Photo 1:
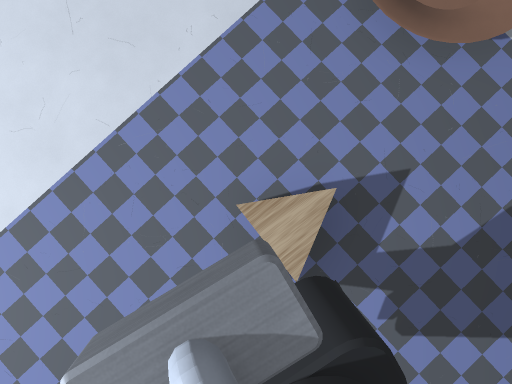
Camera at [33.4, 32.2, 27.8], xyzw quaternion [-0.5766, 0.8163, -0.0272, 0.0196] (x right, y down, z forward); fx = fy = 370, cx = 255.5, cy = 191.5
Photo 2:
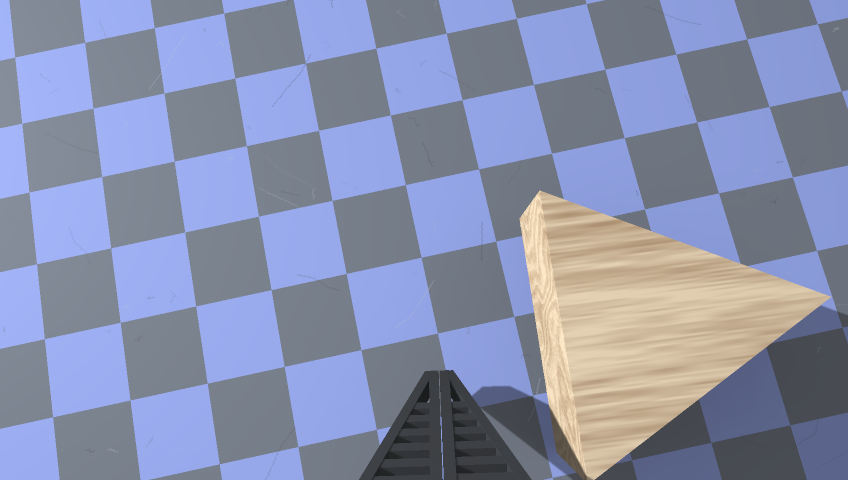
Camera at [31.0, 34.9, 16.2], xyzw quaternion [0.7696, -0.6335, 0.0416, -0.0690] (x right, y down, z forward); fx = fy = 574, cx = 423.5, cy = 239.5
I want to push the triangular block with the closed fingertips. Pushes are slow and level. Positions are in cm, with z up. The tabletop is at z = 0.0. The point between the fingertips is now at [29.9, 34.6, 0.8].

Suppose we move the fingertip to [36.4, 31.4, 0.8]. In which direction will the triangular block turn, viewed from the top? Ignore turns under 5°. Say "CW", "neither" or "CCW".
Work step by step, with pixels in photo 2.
The push goes from [439, 378] to [598, 164].
In photo 2, it goes mostly up.
The center of mass is at [627, 321]. Projected to the push's height, it's at [616, 322].
The push's line passes left of the center of mass.
Pushing up, left of the center of mass, turns it clockwise.
Answer: CW
